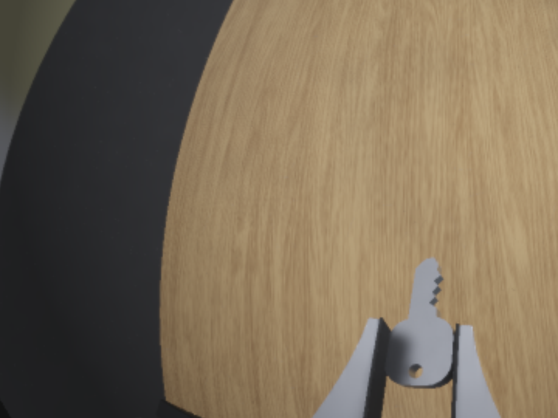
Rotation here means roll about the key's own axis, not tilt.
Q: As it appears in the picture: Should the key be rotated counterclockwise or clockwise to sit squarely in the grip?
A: clockwise

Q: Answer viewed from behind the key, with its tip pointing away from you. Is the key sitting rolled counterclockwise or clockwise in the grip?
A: counterclockwise

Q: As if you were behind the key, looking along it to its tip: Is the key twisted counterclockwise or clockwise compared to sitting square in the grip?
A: counterclockwise

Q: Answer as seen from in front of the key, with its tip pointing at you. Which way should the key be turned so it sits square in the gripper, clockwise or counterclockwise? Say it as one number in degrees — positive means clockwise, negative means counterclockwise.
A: -19

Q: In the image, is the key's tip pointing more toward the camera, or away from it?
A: away
